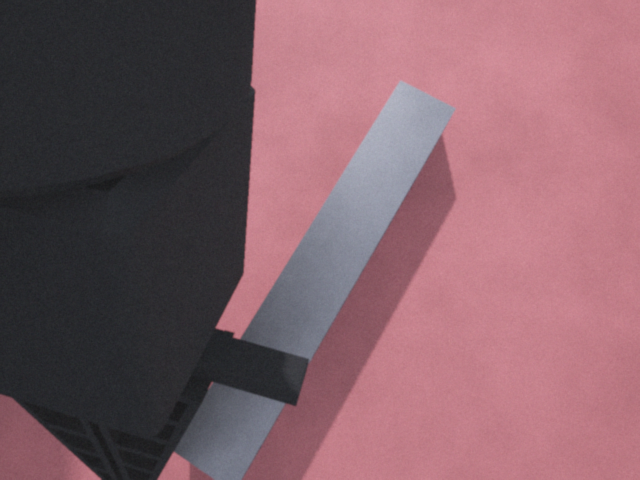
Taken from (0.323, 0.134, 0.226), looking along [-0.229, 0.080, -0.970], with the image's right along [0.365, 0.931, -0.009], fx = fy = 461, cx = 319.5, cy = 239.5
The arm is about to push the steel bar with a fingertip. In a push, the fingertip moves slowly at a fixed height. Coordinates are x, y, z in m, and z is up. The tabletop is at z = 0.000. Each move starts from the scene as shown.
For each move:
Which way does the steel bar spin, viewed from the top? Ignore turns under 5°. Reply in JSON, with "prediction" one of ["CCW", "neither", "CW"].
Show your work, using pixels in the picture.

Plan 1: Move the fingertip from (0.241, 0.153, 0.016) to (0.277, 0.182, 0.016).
Center of mass: (325, 269)
Path: (298, 178) to (382, 225)
Looking along the push, its line passes 0.032 m left of the center of mass.
Pushing on the left turns it clockwise.
Answer: {"prediction": "CW"}

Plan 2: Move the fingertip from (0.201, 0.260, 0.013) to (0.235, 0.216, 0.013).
Center of mass: (325, 269)
Path: (460, 45) to (411, 128)
The line of the push goes through the center of mass.
That leaves almost no lever to turn it.
Answer: {"prediction": "neither"}

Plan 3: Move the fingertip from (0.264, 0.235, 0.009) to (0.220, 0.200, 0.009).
Center of mass: (325, 269)
Path: (467, 168) to (370, 117)
Looking along the push, its line passes 0.082 m right of the center of mass.
Pushing on the right turns it counterclockwise.
Answer: {"prediction": "CCW"}

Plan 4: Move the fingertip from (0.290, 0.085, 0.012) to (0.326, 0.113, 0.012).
Center of mass: (325, 269)
Path: (198, 327) to (283, 380)
Looking along the push, its line passes 0.053 m right of the center of mass.
Pushing on the right turns it counterclockwise.
Answer: {"prediction": "CCW"}

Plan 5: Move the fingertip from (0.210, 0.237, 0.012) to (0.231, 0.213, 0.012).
Center of mass: (325, 269)
Path: (427, 75) to (401, 124)
The line of the push goes through the center of mass.
That leaves almost no lever to turn it.
Answer: {"prediction": "neither"}
